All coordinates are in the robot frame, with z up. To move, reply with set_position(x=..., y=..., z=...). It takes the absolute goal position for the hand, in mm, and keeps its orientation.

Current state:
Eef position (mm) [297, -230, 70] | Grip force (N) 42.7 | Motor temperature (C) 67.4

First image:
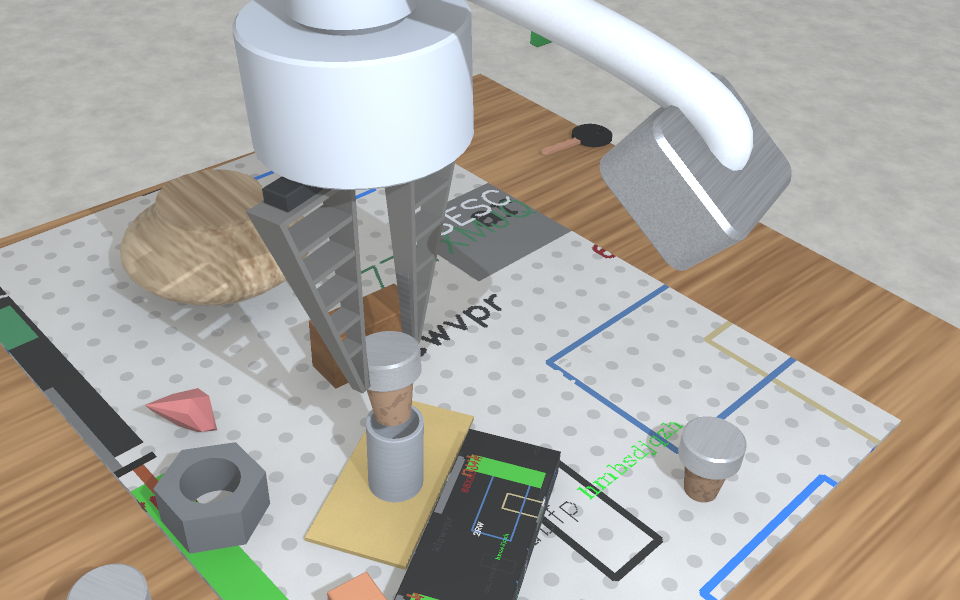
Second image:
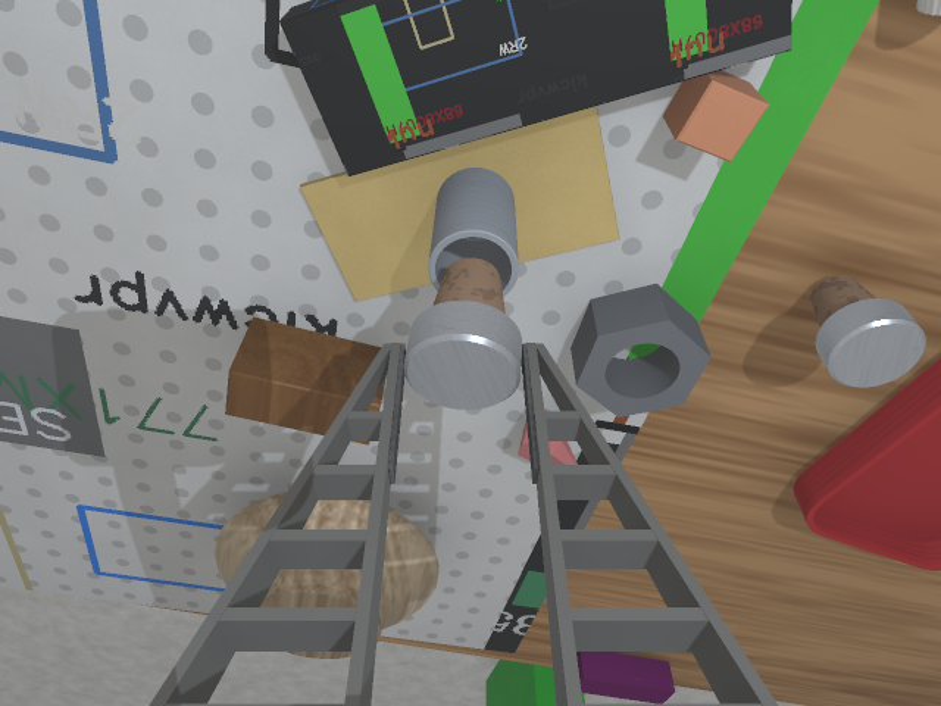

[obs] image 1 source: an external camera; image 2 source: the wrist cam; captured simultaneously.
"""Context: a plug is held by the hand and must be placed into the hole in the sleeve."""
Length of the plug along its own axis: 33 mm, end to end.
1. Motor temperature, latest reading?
67.4 C
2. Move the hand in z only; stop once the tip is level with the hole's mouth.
set_position(x=297, y=-230, z=67)
